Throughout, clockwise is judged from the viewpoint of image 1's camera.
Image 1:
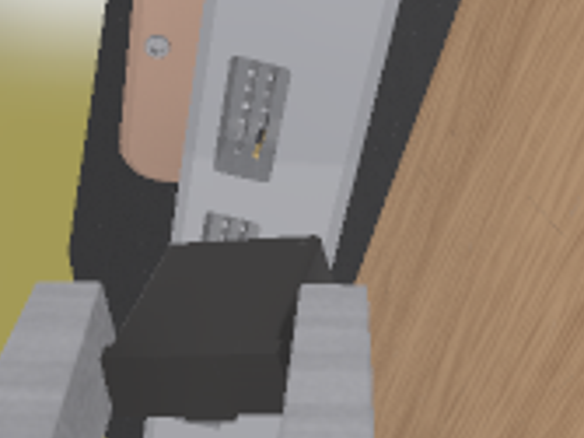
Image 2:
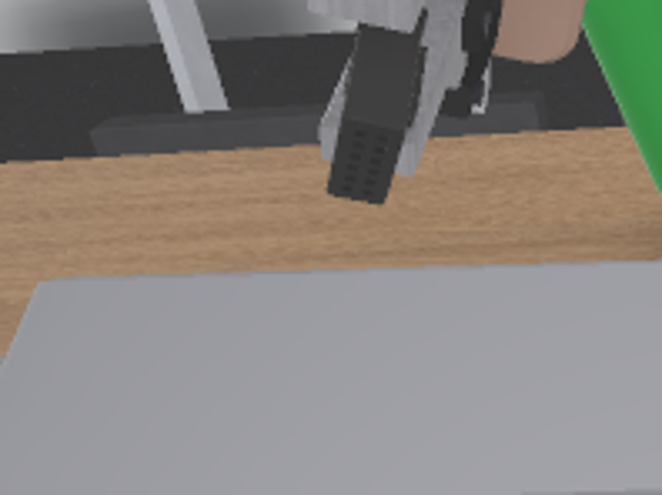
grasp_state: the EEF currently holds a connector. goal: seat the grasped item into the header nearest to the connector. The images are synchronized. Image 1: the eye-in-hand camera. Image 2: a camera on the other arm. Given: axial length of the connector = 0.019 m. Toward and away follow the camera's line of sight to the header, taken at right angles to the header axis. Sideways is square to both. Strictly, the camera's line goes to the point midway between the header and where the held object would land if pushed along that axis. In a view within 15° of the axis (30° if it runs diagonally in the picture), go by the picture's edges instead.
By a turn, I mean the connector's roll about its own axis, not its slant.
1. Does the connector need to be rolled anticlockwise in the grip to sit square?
no
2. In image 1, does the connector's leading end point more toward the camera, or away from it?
away
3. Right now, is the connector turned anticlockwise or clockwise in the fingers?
anticlockwise
